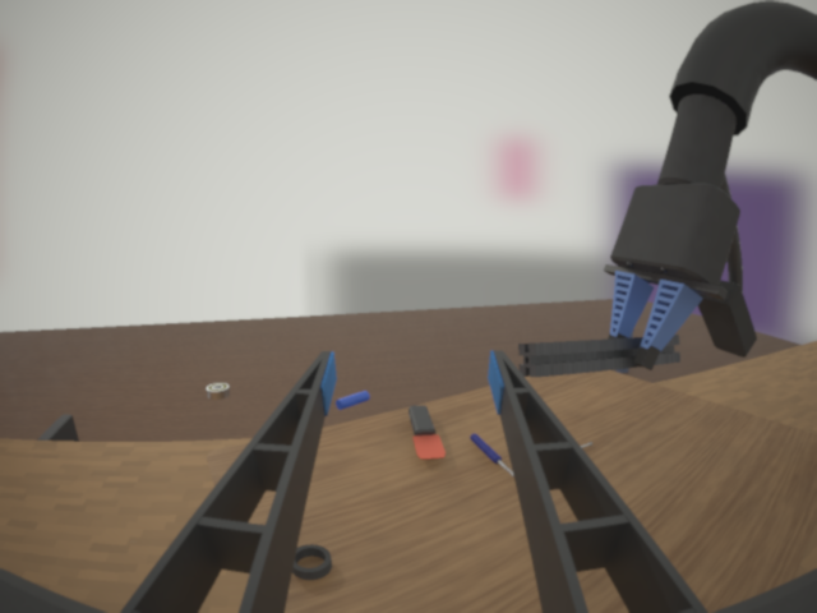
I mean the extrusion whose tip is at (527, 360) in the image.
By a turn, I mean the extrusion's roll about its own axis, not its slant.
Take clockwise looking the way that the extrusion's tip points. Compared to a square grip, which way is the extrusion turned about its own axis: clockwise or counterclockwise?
clockwise

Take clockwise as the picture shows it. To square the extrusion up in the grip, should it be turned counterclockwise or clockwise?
clockwise

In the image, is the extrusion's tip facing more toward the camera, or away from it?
toward
